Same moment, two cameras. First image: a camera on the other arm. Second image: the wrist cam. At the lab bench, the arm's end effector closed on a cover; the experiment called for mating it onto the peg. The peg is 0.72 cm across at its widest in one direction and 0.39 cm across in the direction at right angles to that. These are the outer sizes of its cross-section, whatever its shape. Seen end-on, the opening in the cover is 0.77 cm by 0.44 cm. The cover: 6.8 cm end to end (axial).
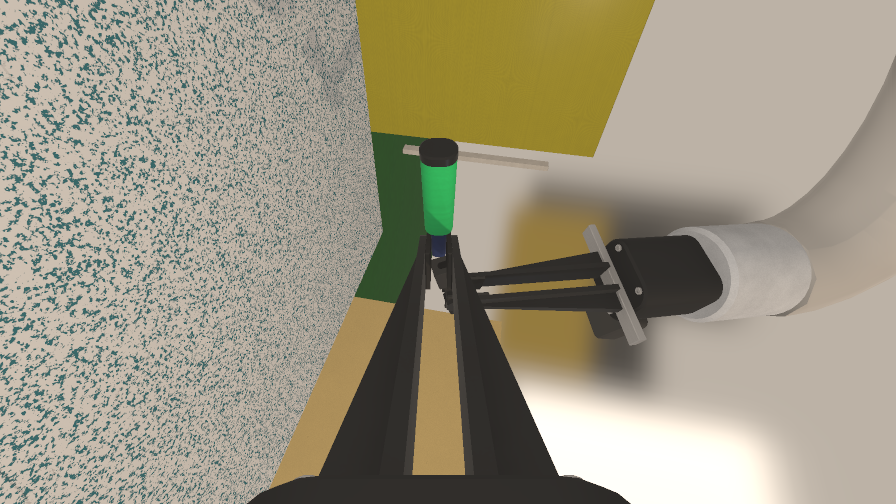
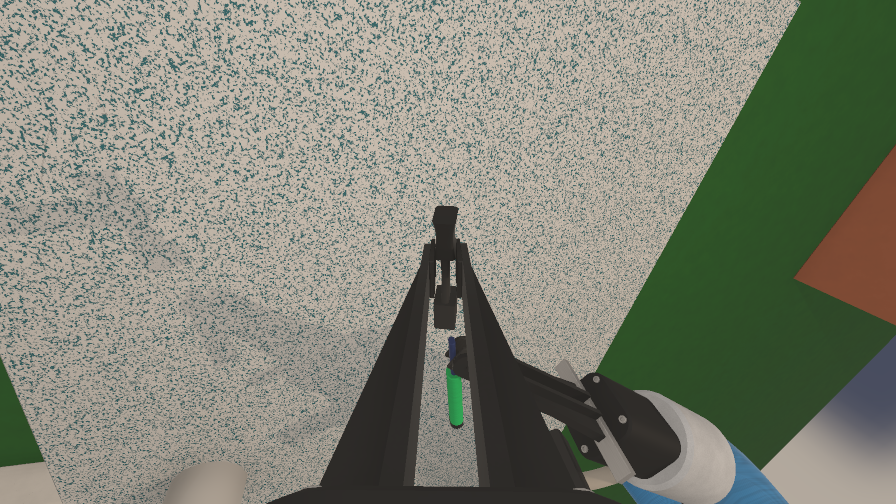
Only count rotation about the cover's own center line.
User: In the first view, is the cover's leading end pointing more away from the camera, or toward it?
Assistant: Toward
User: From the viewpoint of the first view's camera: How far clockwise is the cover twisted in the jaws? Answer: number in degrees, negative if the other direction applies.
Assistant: -6
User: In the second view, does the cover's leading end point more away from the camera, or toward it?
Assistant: Away
